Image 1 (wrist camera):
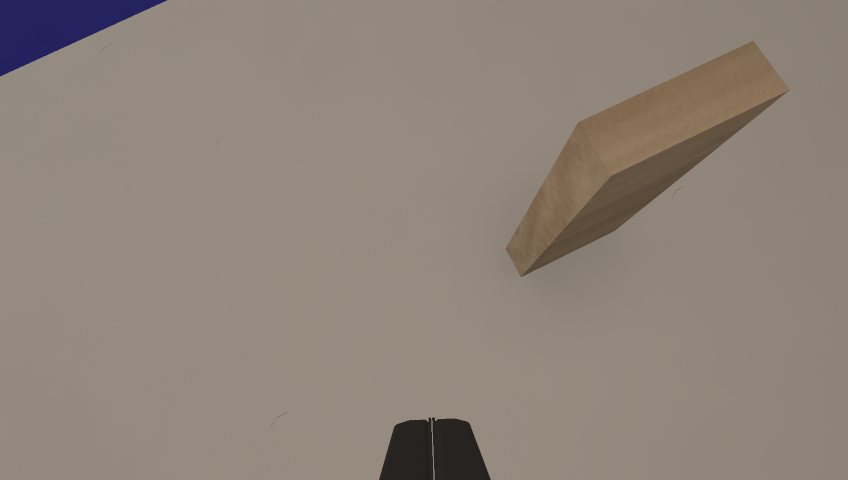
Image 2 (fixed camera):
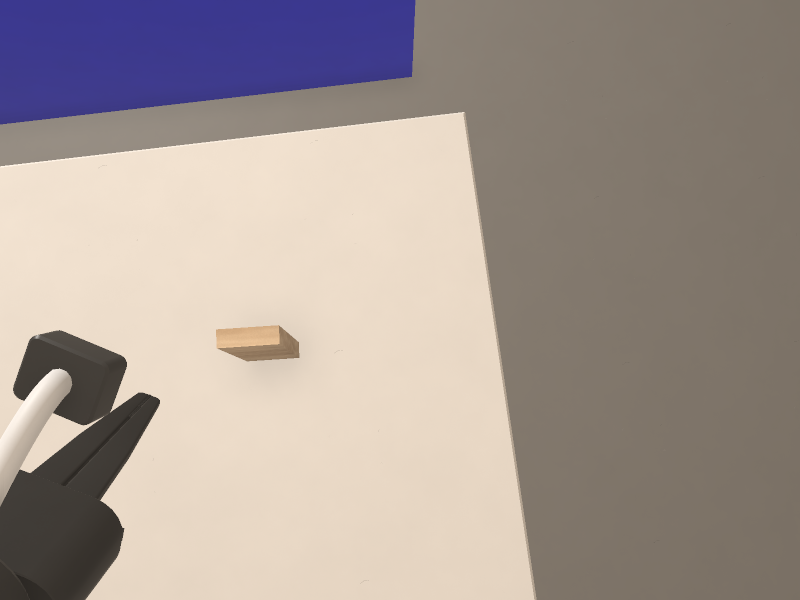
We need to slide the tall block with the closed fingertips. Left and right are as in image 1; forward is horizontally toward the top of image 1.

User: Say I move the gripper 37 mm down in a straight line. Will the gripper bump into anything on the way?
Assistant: No.
